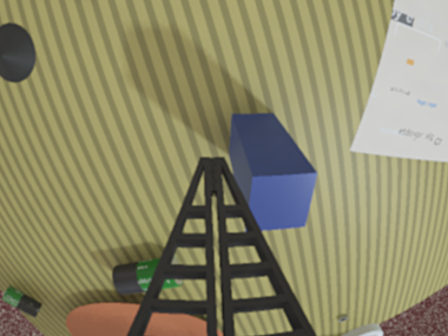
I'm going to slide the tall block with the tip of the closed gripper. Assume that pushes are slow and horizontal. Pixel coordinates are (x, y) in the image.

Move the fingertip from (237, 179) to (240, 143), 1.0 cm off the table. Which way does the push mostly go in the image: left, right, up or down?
up

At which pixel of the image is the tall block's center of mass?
(263, 162)

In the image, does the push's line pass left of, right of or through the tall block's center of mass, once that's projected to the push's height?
Left of it

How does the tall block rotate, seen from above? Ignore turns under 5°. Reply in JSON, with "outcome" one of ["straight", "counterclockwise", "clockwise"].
{"outcome": "clockwise"}
